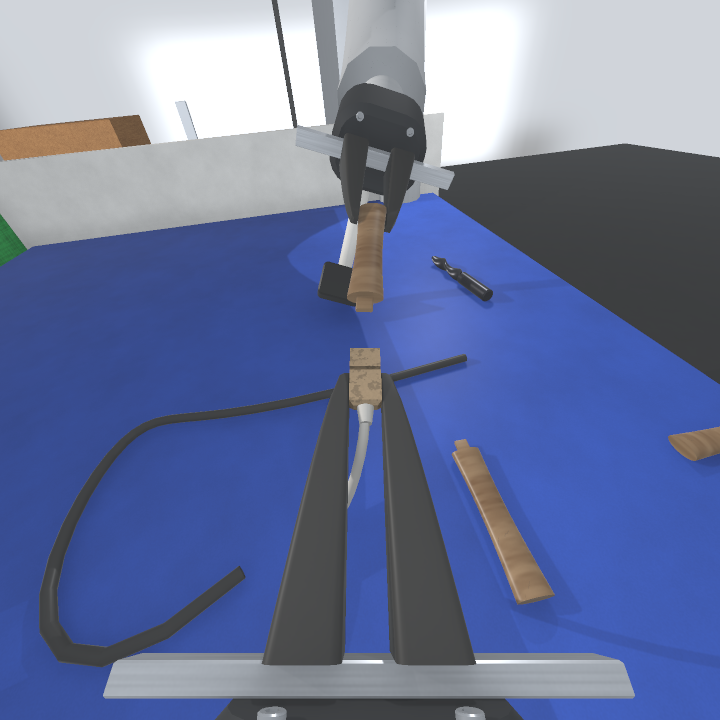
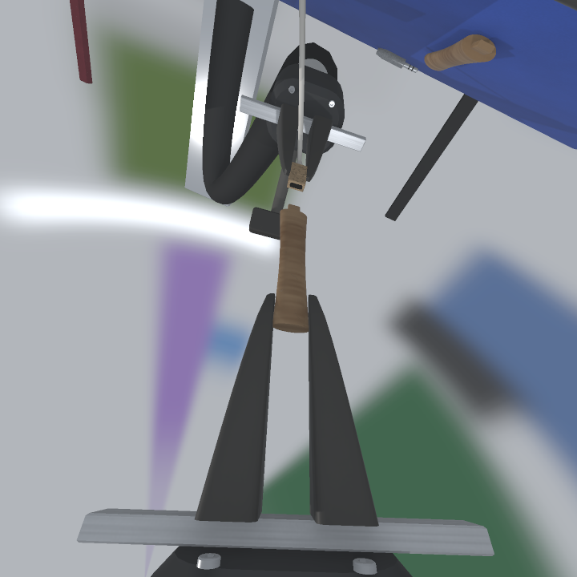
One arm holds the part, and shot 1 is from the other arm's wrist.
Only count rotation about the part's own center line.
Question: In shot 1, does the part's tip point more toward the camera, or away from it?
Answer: toward
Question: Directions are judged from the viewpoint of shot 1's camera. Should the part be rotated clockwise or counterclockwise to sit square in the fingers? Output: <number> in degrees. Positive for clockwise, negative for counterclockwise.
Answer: 16
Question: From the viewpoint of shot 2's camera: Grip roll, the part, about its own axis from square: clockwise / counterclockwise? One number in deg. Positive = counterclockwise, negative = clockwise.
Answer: -16
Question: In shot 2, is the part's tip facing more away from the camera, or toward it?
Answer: away
